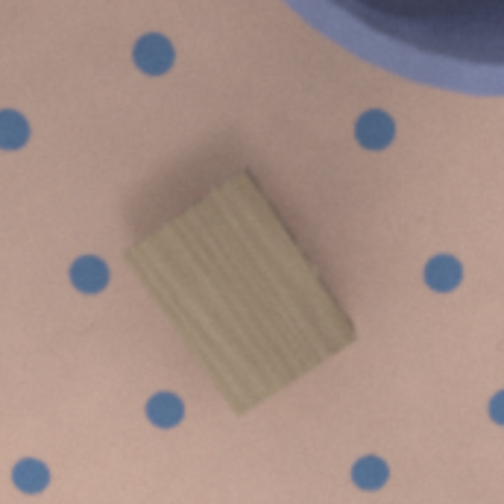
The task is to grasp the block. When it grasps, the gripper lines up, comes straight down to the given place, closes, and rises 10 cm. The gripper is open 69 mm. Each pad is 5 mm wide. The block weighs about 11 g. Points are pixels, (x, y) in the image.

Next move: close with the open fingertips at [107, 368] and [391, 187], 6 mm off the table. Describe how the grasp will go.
It's held firmly, and lifts cleanly.
